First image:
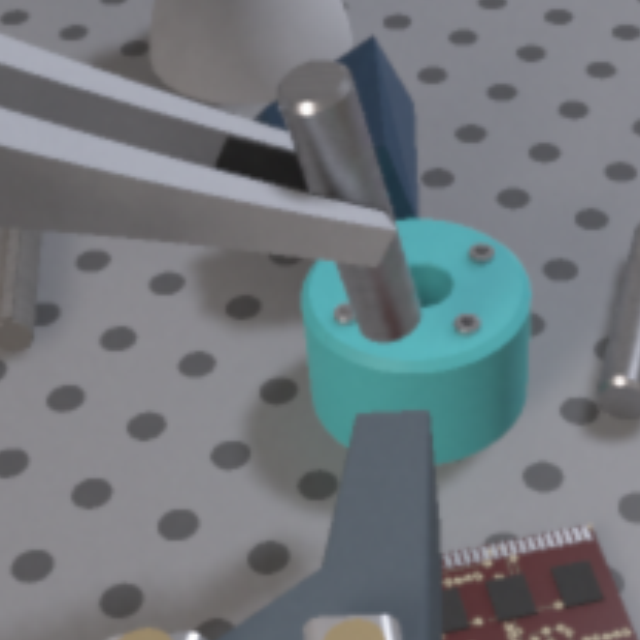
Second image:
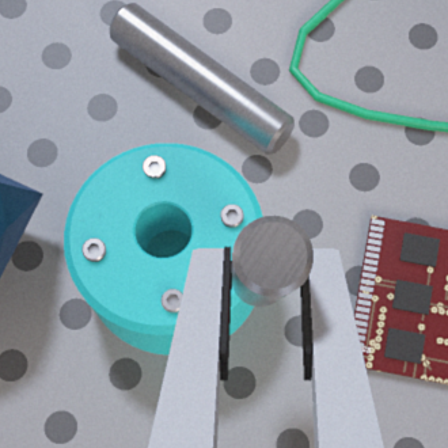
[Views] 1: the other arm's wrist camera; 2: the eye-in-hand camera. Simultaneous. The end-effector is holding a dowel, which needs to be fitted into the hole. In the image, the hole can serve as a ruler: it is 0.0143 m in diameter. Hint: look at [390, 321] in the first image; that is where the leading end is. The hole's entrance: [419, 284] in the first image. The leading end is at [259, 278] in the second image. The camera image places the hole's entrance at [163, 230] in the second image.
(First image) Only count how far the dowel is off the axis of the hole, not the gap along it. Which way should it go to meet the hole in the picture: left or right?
Right

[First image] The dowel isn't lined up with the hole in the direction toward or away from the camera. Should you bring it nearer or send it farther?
Farther

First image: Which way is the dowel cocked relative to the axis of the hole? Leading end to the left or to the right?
right

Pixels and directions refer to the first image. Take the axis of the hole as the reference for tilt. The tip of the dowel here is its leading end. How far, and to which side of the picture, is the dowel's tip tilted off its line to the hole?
10.1° to the right

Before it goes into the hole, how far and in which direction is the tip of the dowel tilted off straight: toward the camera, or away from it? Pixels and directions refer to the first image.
5.9° away from the camera
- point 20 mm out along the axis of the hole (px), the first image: [416, 211]
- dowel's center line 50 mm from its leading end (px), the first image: [328, 130]
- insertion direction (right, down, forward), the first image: [0.02, 0.68, 0.73]
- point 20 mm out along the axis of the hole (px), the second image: [154, 202]
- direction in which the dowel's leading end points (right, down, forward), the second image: [-0.04, 0.04, 1.00]
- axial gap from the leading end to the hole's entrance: 15 mm
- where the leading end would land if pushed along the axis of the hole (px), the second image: [259, 294]
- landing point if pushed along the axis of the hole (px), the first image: [393, 376]

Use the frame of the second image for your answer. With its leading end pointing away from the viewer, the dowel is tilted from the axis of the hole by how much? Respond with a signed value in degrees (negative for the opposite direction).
+11.7
